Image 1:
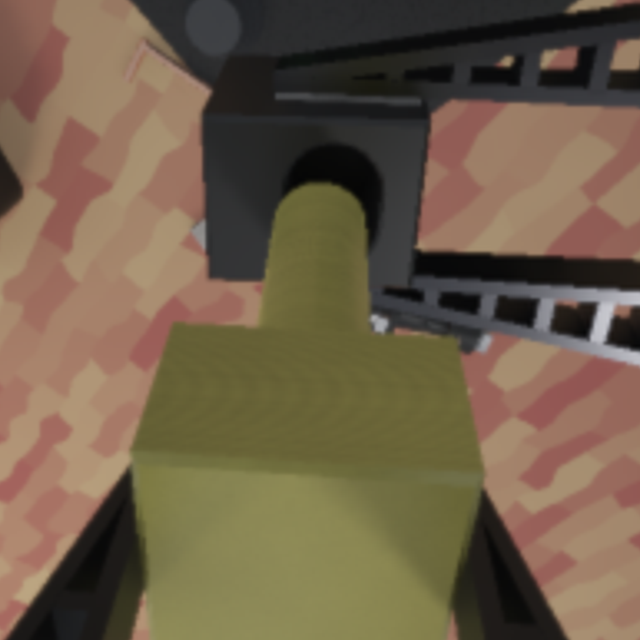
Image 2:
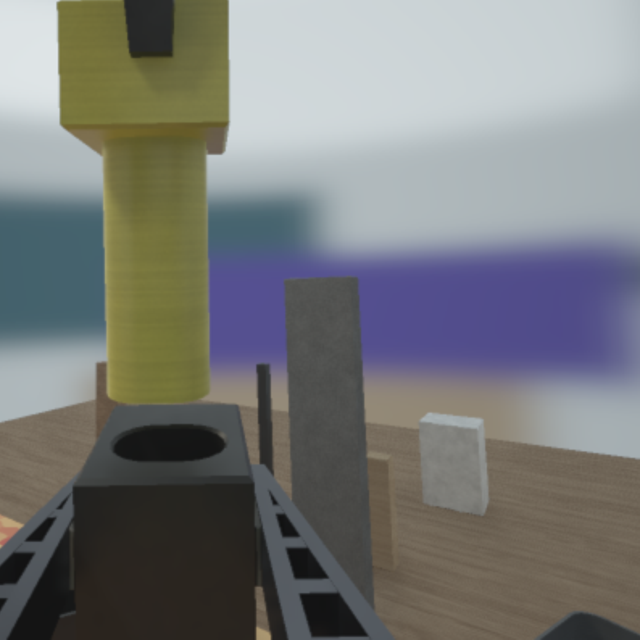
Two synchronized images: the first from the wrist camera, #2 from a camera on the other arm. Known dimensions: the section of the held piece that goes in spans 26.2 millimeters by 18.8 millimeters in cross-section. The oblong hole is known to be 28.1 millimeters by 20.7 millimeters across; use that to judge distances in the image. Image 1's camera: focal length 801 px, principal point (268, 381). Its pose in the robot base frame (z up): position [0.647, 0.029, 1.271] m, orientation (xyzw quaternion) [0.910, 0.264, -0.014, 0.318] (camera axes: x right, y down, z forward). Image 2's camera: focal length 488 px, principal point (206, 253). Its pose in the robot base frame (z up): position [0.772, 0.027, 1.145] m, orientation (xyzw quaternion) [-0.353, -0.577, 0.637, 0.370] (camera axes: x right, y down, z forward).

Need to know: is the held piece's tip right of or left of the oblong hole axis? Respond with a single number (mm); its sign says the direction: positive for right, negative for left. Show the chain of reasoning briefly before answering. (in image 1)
Tip at (318, 243), oblong hole at (332, 209)
Gap along the axis ≈ 12.0 mm
Pushed straight in, it lands at (319, 219)
Its miss has a component of 11.9 px left
Scale that way ≈ 4.57 px/mm
Offset = 11.9 / 4.57 = 2.6 mm
Answer: -2.6
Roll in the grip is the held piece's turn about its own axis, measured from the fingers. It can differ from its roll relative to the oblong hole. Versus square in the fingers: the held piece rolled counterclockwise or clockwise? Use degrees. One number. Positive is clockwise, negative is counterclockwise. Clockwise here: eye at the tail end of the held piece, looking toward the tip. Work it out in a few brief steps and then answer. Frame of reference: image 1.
Across its tip, its midline runs from (273, 241) to (363, 246)
Square in the fingers, that would run from (273, 241) to (363, 246)
So it's rolled about 0°
Answer: 0
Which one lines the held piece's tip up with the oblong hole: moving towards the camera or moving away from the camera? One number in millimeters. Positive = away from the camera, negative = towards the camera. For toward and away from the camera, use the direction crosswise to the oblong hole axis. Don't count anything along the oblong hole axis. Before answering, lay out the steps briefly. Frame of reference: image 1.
Image 1: tip at (318, 243), oblong hole at (332, 209)
Image 2: tip at (159, 391), oblong hole at (169, 441)
Let g be the gap along the axis, d the offset away from image 1's camera, and s the offset to the right in image 1
s ≈ -2.6 mm
In image 1 it looks 7.1 mm out along the axis: 0.39 g + 0.92 d + 0.02 s = 7.1
In image 2 it looks 12.1 mm out along the axis: 0.92 g + 0.03 d - 0.39 s = 12.1
Solving: g = 12.0 mm, d = 2.7 mm
Answer: -2.7
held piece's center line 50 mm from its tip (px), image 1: (310, 382)
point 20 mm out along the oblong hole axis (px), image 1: (331, 249)
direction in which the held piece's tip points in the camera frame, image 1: [0.08, -0.58, 0.81]
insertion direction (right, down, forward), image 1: [0.08, -0.58, 0.81]
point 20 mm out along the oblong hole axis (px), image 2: (168, 362)
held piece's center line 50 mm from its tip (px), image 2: (155, 196)
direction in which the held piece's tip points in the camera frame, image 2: [0.01, 1.00, 0.03]
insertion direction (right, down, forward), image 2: [0.01, 1.00, 0.03]
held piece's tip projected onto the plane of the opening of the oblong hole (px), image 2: (160, 437)
